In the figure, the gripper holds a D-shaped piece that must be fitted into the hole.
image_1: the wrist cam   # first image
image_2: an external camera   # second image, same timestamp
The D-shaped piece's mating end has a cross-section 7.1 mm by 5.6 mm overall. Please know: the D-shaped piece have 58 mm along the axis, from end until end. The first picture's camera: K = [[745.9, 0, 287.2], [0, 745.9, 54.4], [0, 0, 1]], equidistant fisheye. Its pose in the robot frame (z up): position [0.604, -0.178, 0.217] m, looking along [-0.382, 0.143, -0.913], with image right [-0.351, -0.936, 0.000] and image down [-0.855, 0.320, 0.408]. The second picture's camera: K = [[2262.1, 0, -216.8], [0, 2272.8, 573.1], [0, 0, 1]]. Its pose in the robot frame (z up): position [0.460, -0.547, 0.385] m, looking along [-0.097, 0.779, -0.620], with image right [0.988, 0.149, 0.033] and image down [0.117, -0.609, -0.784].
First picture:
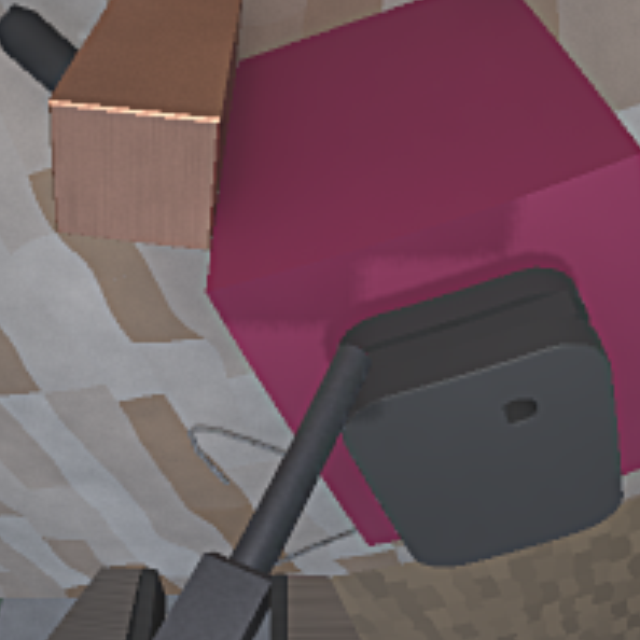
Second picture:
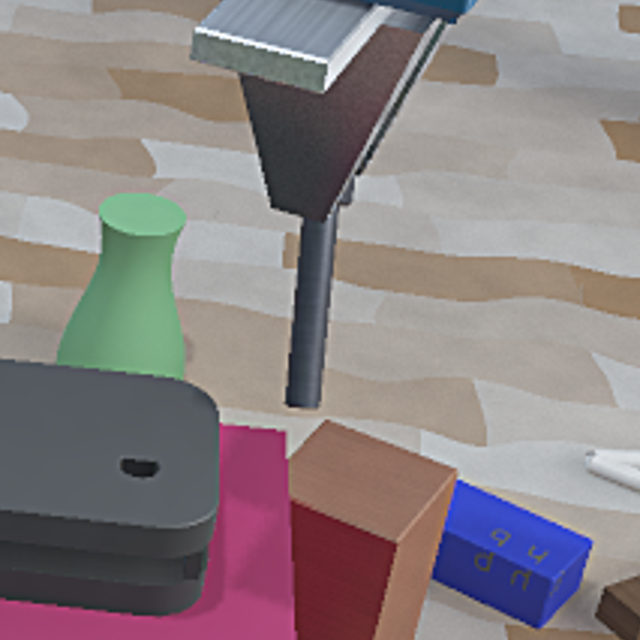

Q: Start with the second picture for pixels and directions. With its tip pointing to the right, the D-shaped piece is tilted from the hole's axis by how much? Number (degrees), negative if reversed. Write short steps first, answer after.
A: Tip at (302, 406)
30 mm back along its center line: (316, 256)
If it were straight, that would be at (329, 277)
The difference has a component of 14.6 px to the left
At about 5.21 px/mm, that's 14.6 / 5.21 = 2.8 mm
Its tail end leans asin(2.8 / 30) = 5° that way, so its tip points to the right
So: 5
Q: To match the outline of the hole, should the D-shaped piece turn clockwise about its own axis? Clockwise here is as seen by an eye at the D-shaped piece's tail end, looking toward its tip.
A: no
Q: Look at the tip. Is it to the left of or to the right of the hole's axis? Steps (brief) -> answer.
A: Tip at (302, 406), hole at (139, 465)
Gap along the axis ≈ 2.4 mm
Pushed straight in, it lands at (300, 416)
Its miss has a component of 149.3 px to the right
Scale that way ≈ 5.11 px/mm
Offset = 149.3 / 5.11 = 29.2 mm
So: right
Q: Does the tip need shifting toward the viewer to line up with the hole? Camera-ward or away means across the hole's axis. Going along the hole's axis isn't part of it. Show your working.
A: The second picture: tip at (302, 406), hole at (139, 465)
The first picture: tip at (352, 354), hole at (518, 412)
Let g be the gap along the axis, d the offset away from the second picture's camera, and s the offset to the right in the second picture
s ≈ 29.2 mm
In the second picture it looks 16.4 mm out along the axis: 0.82 g + 0.57 d - 0.02 s = 16.4
In the first picture it looks -23.0 mm across the axis (right is positive): -0.99 d + 0.11 s = -23.0
Solving: g = 2.3 mm, d = 26.5 mm
So: yes
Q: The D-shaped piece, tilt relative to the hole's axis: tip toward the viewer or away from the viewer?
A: toward
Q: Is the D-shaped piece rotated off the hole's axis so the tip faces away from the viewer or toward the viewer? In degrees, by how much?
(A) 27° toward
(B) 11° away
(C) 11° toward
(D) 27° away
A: A
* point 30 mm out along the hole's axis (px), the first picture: (555, 544)
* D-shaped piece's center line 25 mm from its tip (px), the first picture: (288, 485)
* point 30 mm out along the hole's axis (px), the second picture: (160, 334)
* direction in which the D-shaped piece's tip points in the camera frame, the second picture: [-0.05, 0.98, 0.19]
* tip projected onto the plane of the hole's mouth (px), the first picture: (351, 344)
